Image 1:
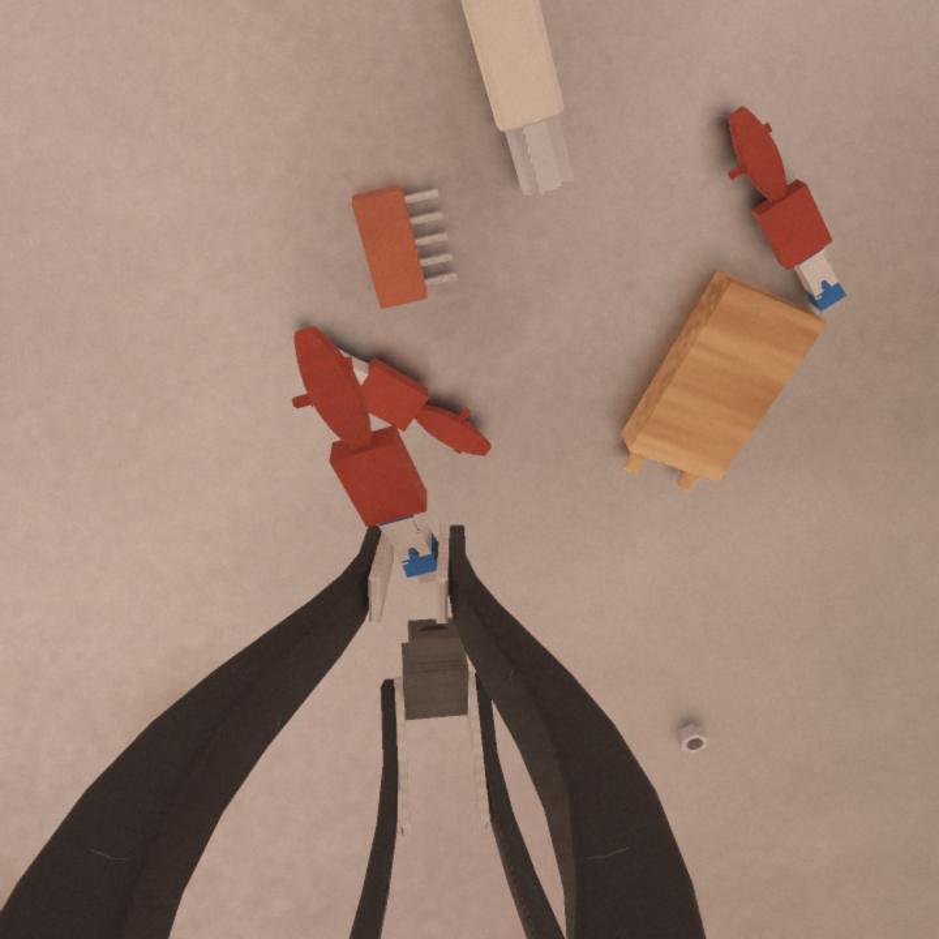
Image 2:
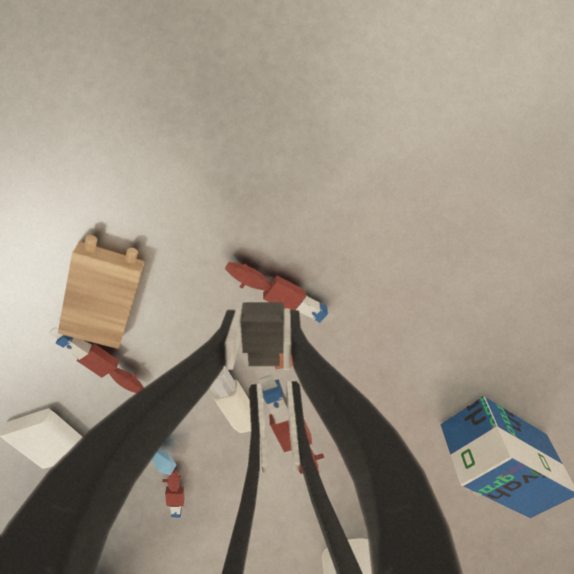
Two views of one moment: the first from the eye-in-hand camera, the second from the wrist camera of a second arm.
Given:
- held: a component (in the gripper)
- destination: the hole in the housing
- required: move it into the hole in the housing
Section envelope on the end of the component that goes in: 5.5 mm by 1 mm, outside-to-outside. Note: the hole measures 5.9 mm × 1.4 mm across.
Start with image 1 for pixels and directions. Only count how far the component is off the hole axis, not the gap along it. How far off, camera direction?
2.4 mm too far from the camera.
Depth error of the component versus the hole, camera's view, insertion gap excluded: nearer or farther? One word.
farther
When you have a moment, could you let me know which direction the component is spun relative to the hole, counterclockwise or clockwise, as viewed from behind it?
Clockwise
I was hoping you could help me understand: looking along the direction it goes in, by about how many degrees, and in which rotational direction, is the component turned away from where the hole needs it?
6.1° clockwise
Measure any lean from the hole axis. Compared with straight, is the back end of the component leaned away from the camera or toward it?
Toward the camera
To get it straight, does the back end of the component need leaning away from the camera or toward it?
Away from the camera
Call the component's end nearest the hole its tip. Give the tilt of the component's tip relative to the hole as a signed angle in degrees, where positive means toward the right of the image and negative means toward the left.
+19.0°
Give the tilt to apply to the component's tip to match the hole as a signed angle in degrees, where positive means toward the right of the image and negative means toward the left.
-19.0°
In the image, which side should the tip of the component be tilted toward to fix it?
Left
